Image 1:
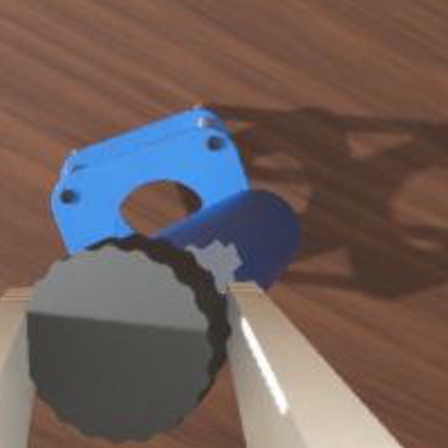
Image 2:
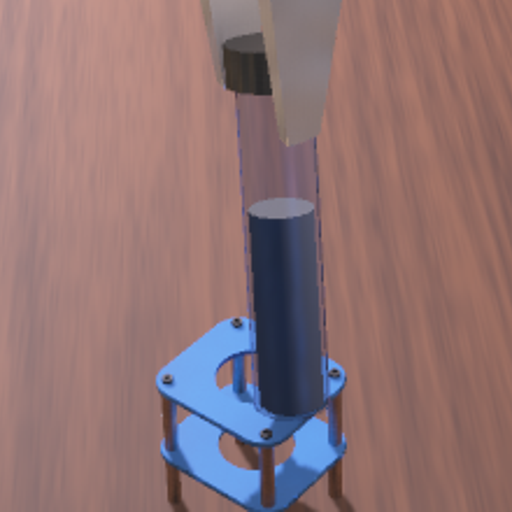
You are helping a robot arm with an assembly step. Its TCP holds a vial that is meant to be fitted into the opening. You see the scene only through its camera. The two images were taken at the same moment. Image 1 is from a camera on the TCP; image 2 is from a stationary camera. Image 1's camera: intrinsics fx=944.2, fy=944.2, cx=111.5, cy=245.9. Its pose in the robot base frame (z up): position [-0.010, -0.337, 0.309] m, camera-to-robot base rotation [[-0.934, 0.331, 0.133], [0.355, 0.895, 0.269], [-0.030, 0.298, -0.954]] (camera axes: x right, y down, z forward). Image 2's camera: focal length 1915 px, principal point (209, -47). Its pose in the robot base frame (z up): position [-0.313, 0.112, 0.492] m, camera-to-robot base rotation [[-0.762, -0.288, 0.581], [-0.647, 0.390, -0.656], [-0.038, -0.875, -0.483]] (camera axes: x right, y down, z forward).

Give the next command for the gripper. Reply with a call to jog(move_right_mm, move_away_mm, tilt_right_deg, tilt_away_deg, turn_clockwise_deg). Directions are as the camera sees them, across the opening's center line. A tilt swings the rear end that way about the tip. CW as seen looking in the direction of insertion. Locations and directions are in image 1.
jog(-24.5, -6.6, 14, 12, 0)
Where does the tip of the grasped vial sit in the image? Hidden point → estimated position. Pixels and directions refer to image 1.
(256, 233)
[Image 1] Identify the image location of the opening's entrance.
(162, 225)
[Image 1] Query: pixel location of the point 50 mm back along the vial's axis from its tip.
(216, 265)
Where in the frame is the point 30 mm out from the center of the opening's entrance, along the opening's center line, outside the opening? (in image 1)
(165, 259)
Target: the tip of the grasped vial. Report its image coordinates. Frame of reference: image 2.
(292, 406)
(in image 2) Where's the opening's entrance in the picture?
(254, 376)
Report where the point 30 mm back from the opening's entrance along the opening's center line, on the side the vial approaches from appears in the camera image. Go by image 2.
(251, 306)
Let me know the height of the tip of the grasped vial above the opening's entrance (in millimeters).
6 mm
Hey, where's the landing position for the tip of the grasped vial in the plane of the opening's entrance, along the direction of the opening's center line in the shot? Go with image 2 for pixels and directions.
(292, 421)
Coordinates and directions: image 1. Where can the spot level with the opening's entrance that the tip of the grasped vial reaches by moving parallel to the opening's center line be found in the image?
(253, 227)
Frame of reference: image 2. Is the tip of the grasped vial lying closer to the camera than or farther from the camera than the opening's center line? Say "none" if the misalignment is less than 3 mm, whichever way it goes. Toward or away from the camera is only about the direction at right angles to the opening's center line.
Closer
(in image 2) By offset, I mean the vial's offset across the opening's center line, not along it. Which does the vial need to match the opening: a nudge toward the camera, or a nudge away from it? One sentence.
It needs a nudge away from the camera.
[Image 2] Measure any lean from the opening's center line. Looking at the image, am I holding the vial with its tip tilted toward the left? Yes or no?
No
